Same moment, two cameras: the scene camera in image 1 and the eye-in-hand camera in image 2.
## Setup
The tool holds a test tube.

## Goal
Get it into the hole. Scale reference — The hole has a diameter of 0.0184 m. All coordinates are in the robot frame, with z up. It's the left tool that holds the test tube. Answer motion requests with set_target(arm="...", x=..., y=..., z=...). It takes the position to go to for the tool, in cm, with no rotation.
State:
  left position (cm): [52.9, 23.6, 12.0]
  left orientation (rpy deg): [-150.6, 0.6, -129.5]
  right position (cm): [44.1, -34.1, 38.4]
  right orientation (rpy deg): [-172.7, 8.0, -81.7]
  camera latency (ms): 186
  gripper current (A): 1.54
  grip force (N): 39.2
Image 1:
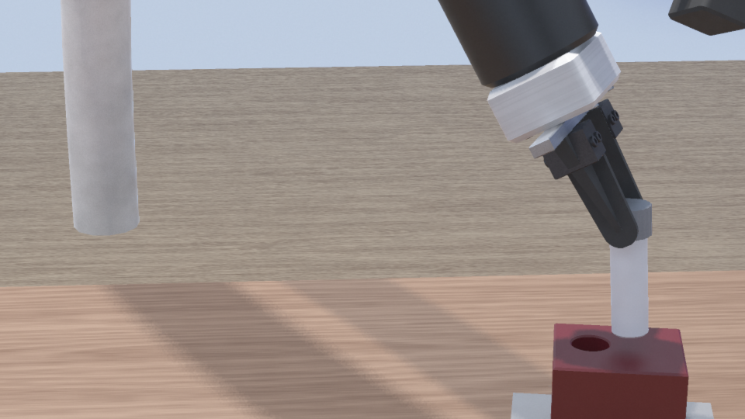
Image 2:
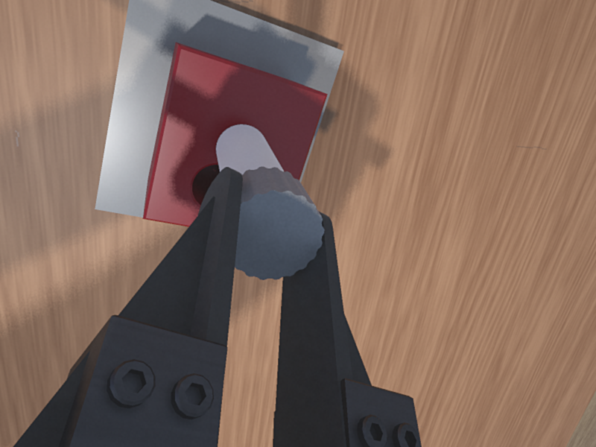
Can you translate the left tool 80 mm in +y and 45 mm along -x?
set_target(arm="left", x=48.4, y=31.6, z=12.0)

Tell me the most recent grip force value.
39.2 N
